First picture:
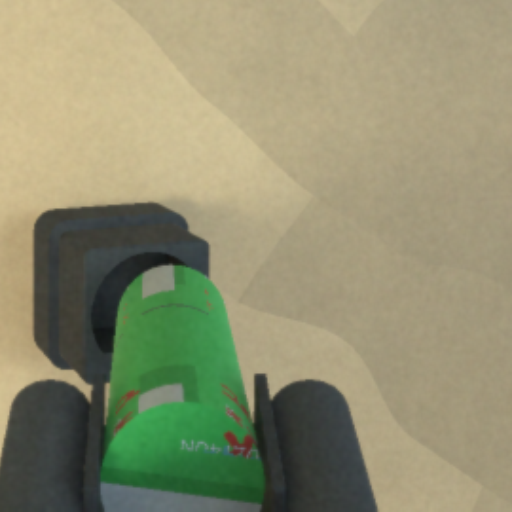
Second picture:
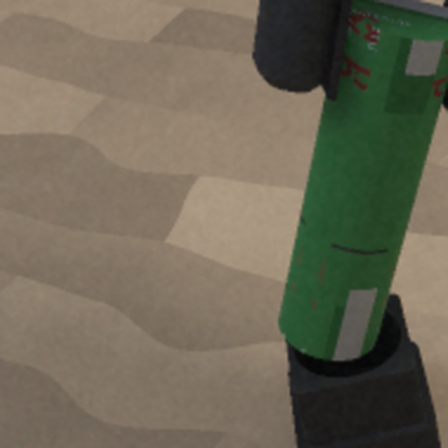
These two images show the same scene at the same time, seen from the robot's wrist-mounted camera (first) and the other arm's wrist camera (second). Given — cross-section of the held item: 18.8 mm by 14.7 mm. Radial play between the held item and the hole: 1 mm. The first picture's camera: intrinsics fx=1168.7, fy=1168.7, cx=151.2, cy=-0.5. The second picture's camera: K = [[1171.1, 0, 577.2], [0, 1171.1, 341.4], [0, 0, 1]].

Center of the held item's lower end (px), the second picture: (328, 327)
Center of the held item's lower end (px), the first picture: (172, 319)
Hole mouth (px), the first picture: (148, 311)
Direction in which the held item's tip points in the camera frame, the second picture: [-0.31, 0.75, 0.59]
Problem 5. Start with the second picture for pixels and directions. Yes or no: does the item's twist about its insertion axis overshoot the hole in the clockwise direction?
Yes
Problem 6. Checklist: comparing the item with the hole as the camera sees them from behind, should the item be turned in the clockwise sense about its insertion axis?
No
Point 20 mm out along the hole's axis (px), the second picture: (328, 259)
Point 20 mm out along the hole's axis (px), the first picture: (193, 346)
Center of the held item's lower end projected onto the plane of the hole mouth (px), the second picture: (331, 340)
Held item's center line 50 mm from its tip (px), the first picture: (178, 429)
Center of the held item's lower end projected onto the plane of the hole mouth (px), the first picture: (164, 314)
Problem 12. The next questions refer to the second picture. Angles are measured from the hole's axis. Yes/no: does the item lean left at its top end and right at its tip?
no
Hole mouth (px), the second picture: (347, 340)
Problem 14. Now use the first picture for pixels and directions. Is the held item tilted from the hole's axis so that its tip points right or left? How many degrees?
Right, 21°
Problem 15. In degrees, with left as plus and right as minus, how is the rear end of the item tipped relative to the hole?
+21°
